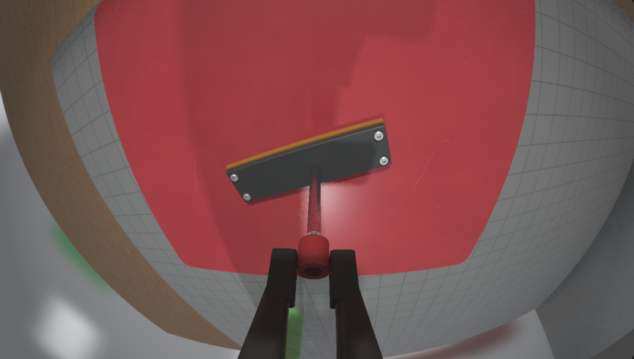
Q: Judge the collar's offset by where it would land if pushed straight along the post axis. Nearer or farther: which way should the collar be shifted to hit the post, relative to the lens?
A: Farther
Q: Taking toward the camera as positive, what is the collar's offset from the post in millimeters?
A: 4.7 mm
